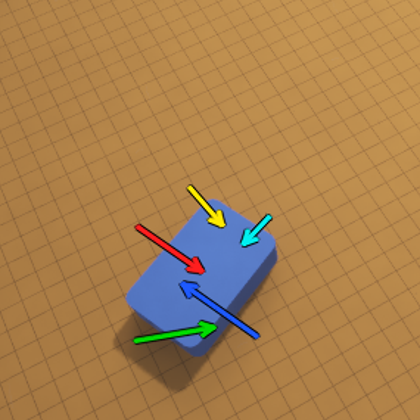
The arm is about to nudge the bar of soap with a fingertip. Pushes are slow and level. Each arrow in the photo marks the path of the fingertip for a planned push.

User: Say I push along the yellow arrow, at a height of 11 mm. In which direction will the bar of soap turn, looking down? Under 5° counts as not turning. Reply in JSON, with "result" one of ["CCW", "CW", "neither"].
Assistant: {"result": "CW"}
